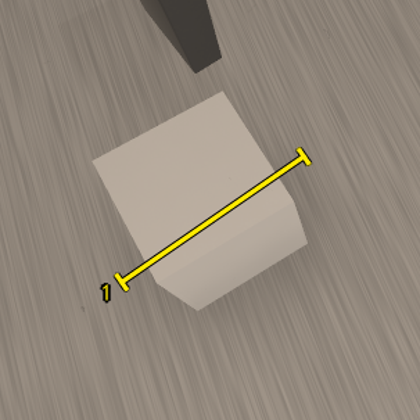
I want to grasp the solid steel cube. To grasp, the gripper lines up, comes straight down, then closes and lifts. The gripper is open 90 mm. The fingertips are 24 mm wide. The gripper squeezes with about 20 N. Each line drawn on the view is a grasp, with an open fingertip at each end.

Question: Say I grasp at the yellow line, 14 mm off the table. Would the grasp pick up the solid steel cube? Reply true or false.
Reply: true
